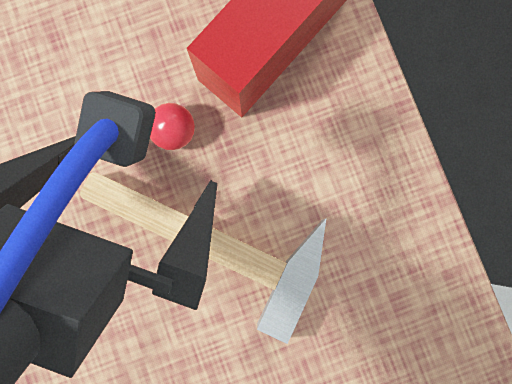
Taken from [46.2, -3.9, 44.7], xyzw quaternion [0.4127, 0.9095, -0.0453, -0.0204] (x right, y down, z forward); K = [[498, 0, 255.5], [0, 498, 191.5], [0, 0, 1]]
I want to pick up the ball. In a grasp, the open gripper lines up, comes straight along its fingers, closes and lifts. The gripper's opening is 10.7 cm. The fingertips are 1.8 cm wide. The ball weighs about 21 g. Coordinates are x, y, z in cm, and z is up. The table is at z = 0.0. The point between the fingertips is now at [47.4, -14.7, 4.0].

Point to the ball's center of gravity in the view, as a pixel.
[171, 126]
